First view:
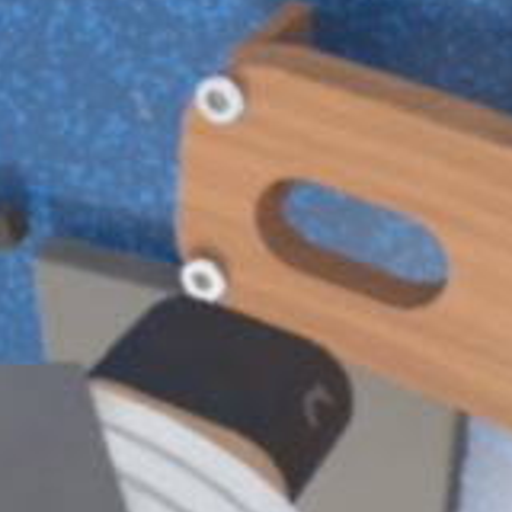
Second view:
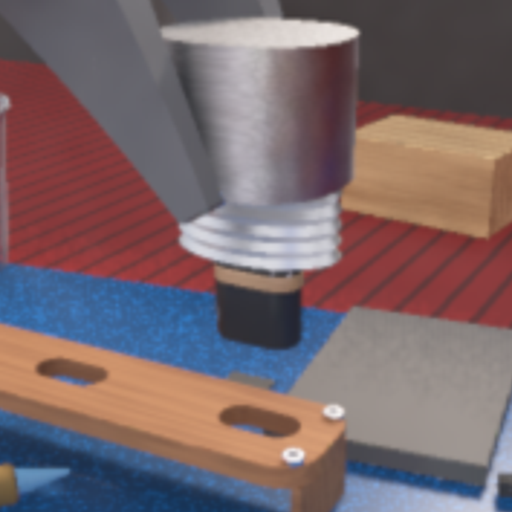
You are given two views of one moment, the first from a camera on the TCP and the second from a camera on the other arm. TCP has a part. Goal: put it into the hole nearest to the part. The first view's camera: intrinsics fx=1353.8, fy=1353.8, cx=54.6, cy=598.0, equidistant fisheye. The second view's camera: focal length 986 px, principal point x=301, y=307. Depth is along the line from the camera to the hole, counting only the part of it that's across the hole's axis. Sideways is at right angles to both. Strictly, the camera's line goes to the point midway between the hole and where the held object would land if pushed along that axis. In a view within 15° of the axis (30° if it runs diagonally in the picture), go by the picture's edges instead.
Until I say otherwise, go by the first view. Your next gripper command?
It's lined up and straight, so guide it straight in.
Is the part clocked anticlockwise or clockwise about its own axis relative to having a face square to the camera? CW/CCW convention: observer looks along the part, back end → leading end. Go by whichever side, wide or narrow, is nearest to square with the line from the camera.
Anticlockwise
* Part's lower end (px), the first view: x=250, y=362
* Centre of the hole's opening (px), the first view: x=349, y=243
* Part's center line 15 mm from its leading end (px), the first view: x=180, y=446
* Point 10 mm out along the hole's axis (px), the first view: x=314, y=285
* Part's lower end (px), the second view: x=259, y=336
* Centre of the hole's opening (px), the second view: x=259, y=421
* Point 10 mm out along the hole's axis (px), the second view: x=259, y=389
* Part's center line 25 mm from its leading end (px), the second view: x=258, y=250
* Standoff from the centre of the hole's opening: 26 mm
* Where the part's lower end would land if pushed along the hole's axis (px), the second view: x=259, y=421
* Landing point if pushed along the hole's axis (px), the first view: x=349, y=243
